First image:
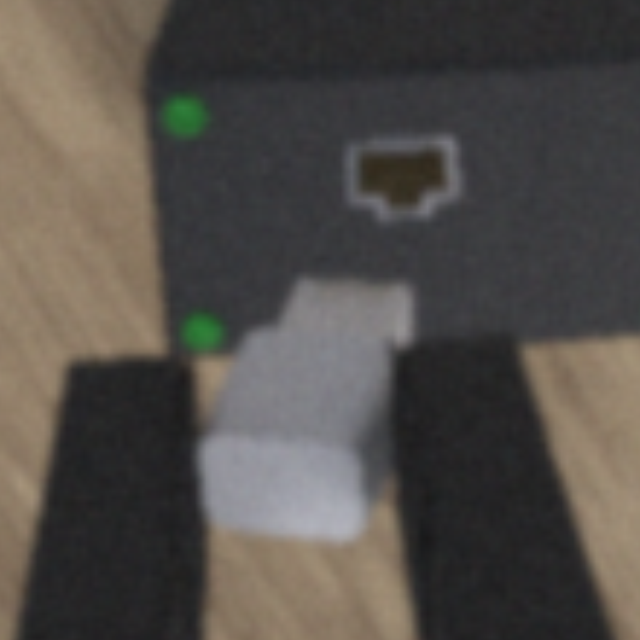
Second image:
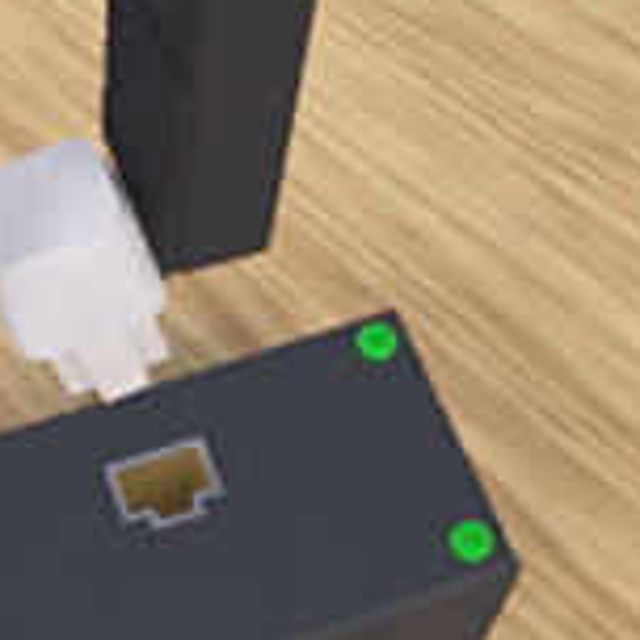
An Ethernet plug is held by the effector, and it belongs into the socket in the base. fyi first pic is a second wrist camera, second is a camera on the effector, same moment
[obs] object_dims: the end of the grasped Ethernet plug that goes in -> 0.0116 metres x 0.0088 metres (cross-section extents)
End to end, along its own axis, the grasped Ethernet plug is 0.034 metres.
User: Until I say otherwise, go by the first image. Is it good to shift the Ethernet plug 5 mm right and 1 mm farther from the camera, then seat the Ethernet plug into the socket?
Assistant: Not yet. Tilt the Ethernet plug's tail end 10.8° right, pivoting on its tip. Then make that move, and slide it straight in.
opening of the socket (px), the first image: (402, 172)
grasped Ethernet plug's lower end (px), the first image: (356, 308)
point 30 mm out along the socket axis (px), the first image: (407, 282)
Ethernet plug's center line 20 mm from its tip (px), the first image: (315, 408)
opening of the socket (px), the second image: (163, 479)
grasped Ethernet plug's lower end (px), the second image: (112, 352)
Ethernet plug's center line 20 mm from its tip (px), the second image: (69, 270)
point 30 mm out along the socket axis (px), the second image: (160, 372)
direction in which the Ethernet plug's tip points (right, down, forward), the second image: [0.25, 0.51, 0.83]
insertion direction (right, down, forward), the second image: [0.07, 0.57, 0.82]
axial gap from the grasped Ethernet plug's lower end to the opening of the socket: 37 mm
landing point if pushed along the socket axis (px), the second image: (122, 487)
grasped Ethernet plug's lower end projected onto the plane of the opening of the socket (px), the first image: (359, 169)
